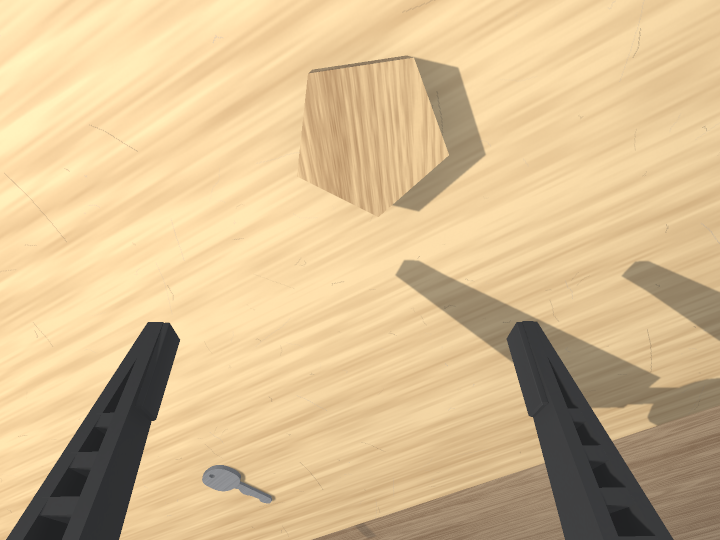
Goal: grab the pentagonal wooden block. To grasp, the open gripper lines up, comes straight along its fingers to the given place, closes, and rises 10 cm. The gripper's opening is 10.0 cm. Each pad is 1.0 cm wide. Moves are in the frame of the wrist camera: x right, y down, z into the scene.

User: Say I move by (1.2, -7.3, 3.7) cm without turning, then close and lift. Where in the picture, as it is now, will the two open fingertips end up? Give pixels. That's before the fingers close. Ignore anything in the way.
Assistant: (250, 126) and (506, 130)

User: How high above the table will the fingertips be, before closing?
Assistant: 0.7 cm

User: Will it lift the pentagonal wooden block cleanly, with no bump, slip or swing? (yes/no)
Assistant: yes

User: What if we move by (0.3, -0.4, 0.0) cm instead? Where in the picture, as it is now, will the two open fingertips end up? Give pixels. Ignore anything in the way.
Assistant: (186, 318) and (521, 318)

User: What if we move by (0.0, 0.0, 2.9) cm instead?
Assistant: (212, 318) and (481, 318)

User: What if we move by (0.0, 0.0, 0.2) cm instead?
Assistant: (178, 329) and (508, 328)

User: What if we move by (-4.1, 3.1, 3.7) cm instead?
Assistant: (114, 395) and (372, 393)
